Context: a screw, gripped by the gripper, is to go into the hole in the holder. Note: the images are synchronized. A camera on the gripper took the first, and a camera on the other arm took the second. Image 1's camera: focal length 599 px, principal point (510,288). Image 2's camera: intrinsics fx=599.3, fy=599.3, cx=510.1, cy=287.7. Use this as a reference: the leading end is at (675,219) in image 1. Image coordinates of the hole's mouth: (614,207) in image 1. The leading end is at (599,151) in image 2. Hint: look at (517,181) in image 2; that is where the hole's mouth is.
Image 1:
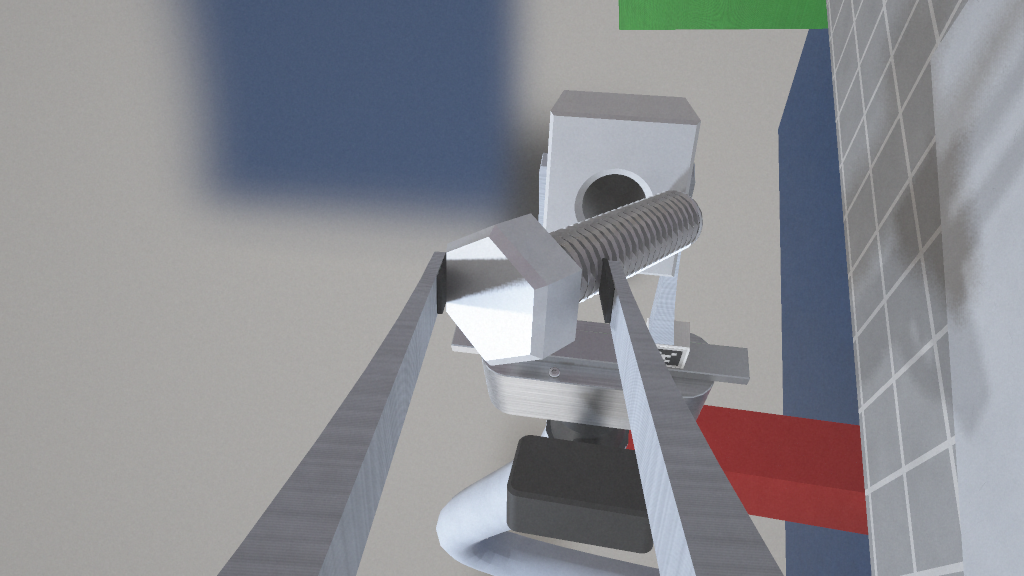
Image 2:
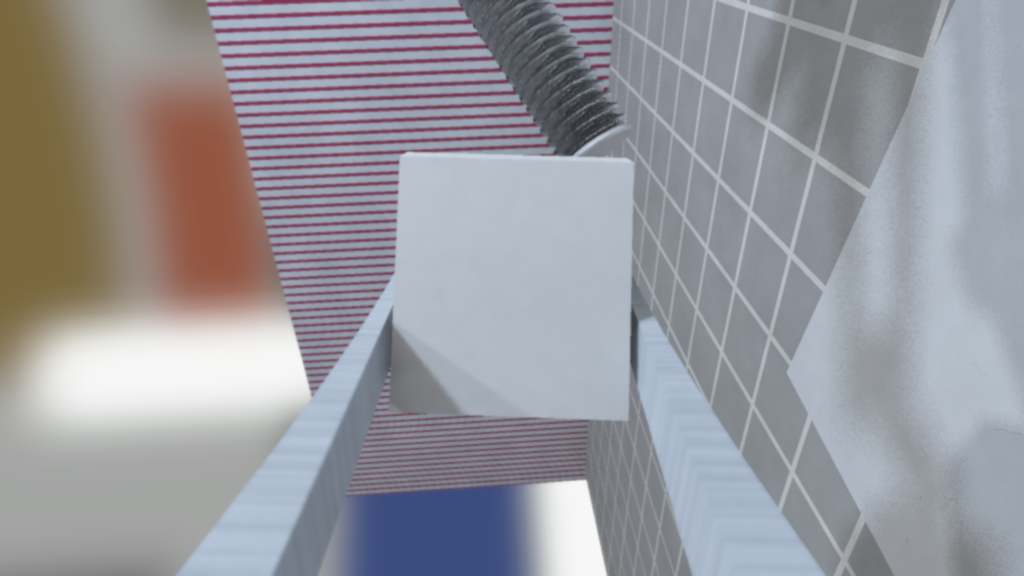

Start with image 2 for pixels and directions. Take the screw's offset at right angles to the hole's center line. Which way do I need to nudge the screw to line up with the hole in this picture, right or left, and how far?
Left, 16 mm

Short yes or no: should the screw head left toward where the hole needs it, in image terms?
Yes

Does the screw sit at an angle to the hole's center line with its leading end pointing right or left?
Right

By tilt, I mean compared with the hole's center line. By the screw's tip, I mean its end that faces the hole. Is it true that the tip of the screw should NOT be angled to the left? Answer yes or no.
no
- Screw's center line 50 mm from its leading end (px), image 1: (554,272)
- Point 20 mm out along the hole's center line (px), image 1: (613,232)
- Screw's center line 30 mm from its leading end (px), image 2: (519,25)
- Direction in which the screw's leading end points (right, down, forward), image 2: [0.52, 0.85, -0.07]
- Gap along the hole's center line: 6 mm
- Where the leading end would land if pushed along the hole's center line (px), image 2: (599,183)
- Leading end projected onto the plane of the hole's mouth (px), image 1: (673,211)

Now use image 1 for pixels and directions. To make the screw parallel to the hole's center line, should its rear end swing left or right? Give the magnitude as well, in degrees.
Right, 32°

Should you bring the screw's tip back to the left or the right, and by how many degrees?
The left, 32°

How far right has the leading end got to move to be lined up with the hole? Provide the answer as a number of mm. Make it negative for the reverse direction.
-16

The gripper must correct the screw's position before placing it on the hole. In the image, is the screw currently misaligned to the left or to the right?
To the right
